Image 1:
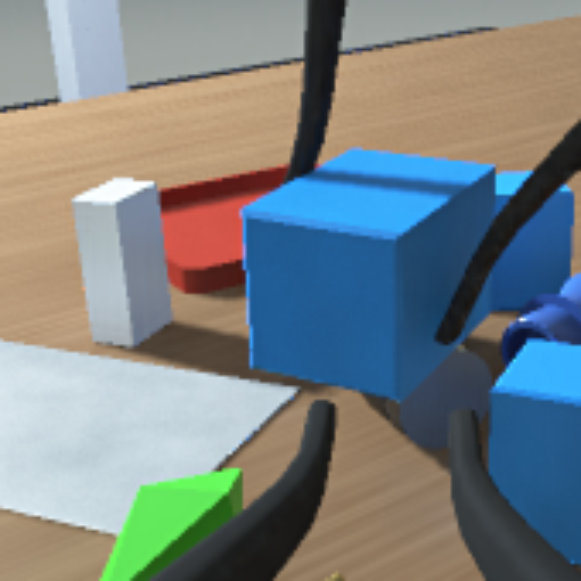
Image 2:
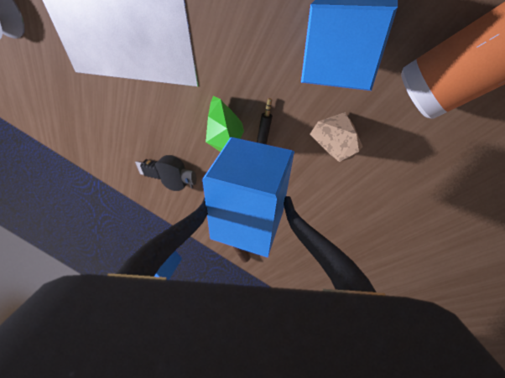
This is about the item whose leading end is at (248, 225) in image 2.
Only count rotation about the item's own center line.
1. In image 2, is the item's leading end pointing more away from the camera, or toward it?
away
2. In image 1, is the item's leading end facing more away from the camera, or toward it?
toward
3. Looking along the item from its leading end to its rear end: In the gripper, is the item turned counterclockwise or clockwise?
counterclockwise
